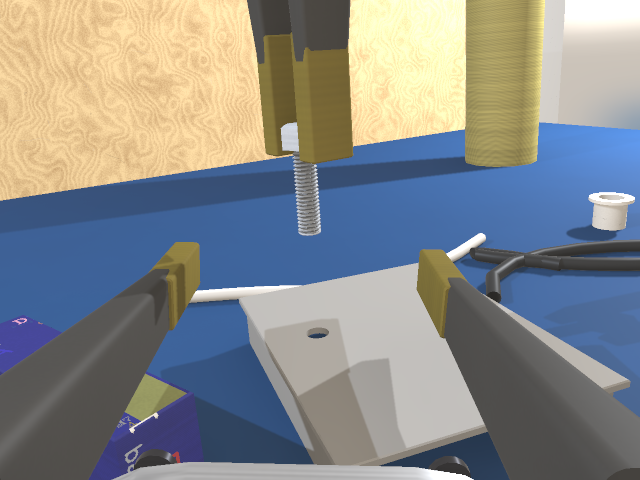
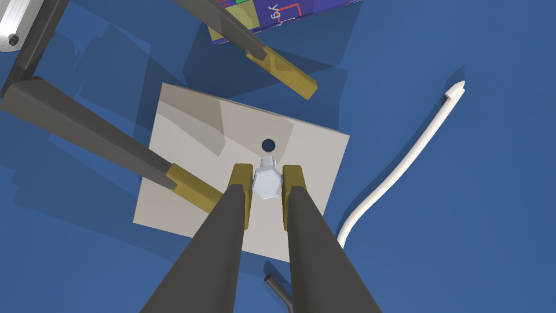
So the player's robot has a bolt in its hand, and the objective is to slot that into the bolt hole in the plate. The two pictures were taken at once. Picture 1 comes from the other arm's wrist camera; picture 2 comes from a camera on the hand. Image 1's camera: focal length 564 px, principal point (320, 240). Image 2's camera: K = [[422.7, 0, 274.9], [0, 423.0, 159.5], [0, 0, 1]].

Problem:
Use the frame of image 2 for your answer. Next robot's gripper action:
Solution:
It's lined up and straight, so push it straight in.
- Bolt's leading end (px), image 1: (309, 232)
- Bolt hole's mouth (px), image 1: (317, 332)
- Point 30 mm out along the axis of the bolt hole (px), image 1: (311, 254)
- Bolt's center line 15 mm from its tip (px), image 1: (306, 189)
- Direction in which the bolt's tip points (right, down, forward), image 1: [0.06, 0.95, 0.31]
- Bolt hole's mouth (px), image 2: (268, 145)
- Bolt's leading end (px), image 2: (268, 162)
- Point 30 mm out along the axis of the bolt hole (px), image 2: (268, 158)
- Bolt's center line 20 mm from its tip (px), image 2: (267, 174)
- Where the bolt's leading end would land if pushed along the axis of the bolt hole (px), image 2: (268, 145)
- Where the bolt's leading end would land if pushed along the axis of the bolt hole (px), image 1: (317, 332)
